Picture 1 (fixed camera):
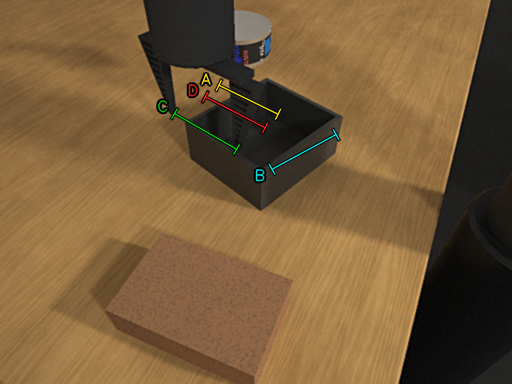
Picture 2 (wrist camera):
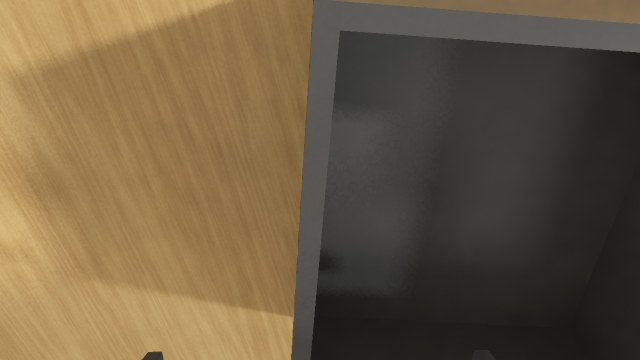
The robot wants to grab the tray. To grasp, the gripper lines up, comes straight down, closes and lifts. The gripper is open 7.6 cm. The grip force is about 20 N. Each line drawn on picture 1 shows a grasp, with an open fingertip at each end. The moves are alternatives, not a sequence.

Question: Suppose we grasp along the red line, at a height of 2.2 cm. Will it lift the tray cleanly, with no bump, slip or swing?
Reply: Yes

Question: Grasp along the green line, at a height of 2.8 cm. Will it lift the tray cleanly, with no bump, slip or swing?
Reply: Yes
